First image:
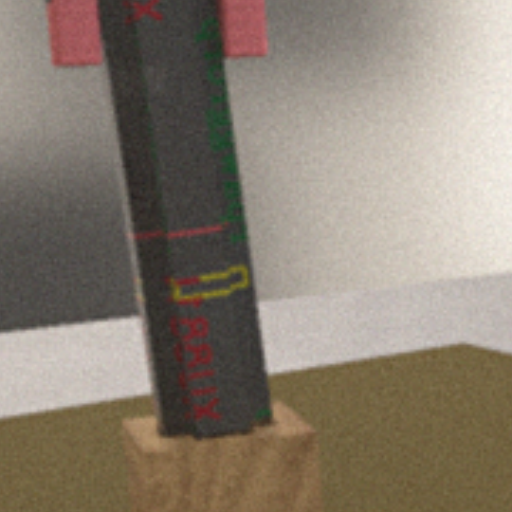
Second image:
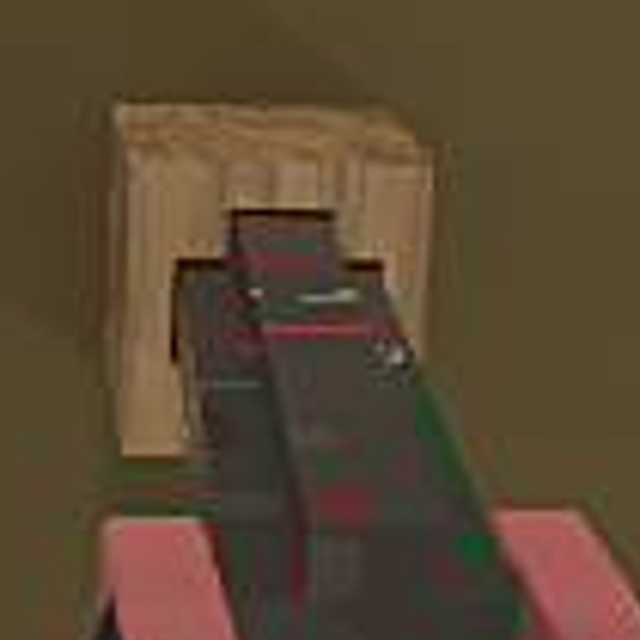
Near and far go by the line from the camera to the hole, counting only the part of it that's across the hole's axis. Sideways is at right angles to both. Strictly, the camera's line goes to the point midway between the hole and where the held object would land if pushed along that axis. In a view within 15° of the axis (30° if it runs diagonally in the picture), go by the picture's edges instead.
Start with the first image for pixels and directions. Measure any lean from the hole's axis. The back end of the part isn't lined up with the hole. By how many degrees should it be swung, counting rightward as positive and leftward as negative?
+3°
